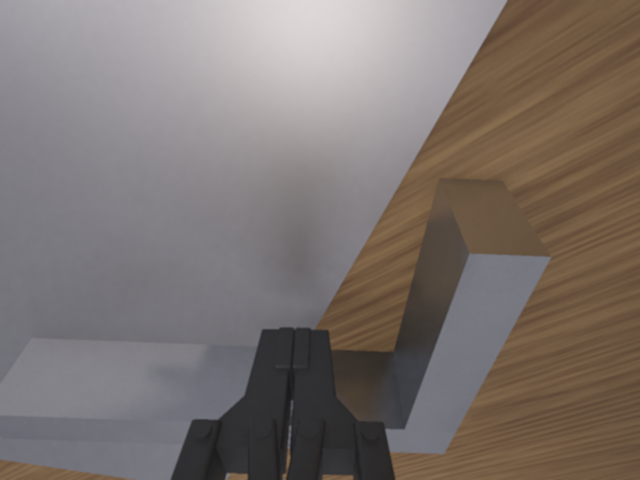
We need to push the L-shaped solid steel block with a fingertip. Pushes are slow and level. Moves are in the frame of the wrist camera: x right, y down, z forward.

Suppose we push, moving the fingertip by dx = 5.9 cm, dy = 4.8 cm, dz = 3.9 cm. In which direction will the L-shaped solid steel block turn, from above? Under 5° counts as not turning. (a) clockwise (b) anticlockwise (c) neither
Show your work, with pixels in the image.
The push goes from [296, 344] to [441, 435].
In the image, it goes mostly right.
The center of mass is at [292, 372]. Projected to the push's height, it's at [292, 379].
The push's line passes above the center of mass.
Pushing right, above the center of mass, turns it clockwise.
Answer: a

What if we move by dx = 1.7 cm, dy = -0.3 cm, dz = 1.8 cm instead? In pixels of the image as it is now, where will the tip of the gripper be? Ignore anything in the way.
[345, 324]

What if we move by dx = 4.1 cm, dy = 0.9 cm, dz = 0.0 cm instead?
[422, 371]
